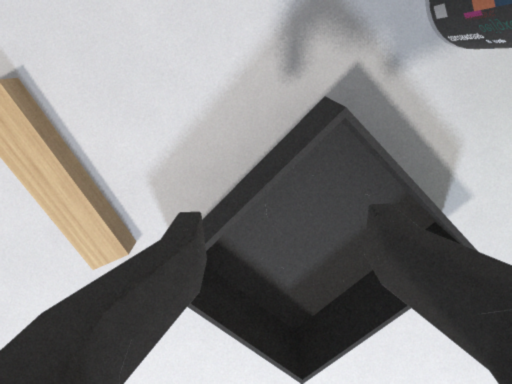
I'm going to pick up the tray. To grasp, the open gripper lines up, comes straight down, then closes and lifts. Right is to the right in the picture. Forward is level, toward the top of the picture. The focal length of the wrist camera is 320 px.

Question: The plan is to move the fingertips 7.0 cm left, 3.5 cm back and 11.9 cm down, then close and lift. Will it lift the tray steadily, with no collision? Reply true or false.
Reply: false

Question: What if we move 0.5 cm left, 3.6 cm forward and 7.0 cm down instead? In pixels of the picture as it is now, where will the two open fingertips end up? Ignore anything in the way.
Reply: (207, 107) and (319, 102)

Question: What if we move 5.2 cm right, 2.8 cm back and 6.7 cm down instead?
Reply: (311, 218) and (409, 214)

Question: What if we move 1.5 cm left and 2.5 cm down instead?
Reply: (177, 207) and (312, 201)

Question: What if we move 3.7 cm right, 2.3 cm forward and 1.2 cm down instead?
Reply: (305, 165) and (463, 158)

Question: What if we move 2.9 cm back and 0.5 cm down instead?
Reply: (210, 292) and (352, 286)

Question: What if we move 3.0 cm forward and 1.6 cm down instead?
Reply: (204, 144) and (362, 138)

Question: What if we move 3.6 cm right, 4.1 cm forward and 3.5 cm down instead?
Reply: (297, 105) and (438, 99)
